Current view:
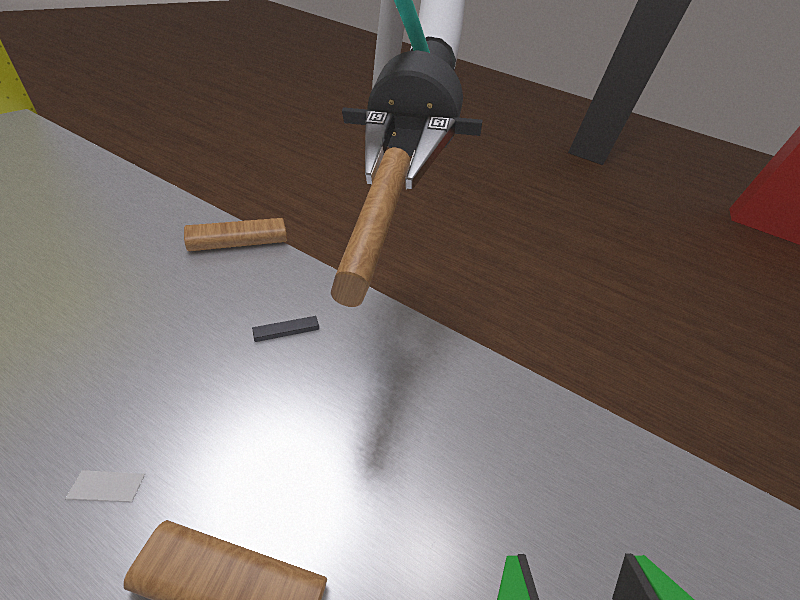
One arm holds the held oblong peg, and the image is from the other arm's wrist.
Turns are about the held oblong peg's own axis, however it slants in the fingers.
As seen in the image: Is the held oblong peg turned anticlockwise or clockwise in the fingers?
Clockwise

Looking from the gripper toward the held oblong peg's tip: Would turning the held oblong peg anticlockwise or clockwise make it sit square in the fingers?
Clockwise

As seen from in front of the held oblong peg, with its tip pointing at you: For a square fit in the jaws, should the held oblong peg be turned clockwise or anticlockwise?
Anticlockwise

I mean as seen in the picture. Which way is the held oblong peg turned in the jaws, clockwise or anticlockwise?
Clockwise
